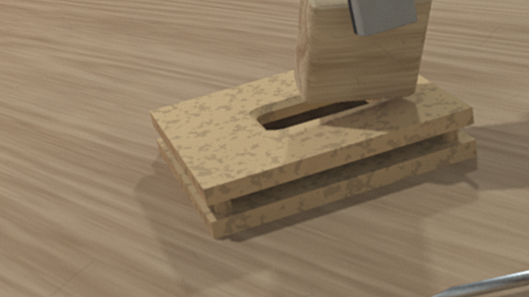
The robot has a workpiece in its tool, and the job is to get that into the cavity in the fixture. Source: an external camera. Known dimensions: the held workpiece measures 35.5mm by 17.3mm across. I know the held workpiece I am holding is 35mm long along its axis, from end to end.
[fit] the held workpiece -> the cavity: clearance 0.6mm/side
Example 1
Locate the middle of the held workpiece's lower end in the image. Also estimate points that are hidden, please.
(353, 85)

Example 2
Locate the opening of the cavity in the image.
(315, 104)

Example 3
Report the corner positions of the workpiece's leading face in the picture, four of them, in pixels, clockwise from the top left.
(294, 75), (399, 66), (414, 95), (306, 104)

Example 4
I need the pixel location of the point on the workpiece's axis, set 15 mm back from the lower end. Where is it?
(359, 44)

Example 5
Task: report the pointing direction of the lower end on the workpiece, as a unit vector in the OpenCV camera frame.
[-0.03, 0.77, 0.63]

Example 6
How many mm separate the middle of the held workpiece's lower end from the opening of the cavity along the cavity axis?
6 mm

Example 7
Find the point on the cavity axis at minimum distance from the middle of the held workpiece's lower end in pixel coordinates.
(312, 85)

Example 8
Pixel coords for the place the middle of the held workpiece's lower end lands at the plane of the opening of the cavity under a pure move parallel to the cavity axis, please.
(356, 104)

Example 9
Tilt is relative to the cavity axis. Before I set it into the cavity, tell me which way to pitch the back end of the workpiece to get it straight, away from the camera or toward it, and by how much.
Away from the camera by 15°

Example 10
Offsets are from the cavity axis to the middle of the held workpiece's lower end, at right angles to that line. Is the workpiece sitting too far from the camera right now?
No

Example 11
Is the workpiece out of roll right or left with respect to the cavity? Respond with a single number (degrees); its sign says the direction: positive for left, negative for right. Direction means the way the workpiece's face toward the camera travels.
9

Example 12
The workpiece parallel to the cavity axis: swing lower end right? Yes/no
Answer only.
yes

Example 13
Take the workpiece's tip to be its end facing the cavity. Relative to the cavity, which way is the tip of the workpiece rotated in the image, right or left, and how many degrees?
Left, 12 degrees

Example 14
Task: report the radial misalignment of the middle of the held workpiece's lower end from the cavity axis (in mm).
14 mm
